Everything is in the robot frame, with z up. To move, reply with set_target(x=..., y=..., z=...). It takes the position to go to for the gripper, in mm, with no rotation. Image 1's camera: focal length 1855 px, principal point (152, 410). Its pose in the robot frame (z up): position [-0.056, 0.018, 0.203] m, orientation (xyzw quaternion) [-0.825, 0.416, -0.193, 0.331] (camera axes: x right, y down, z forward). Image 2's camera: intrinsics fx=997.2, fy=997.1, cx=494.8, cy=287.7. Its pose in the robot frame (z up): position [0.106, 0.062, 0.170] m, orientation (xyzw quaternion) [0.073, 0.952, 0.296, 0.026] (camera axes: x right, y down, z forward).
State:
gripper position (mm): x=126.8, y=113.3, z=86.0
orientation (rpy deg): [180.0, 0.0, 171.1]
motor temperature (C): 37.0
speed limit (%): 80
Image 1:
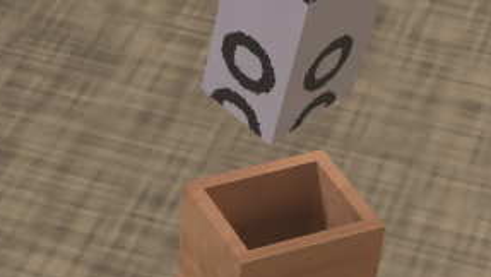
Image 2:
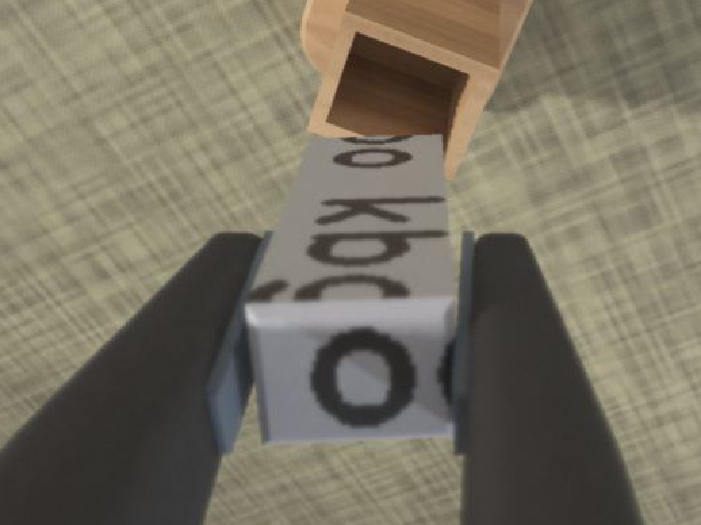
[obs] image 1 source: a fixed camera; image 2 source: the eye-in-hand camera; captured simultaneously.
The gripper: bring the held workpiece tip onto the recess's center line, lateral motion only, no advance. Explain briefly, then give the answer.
Now at x=126.8, y=113.3, z=86.0
Move by x=-2.7, y=-4.6, z=0.0
x: 126.8 - 2.7 = 124.1
y: 113.3 - 4.6 = 108.7
z: 86.0 + 0.0 = 86.0
Final answer: set_target(x=124.1, y=108.7, z=86.0)
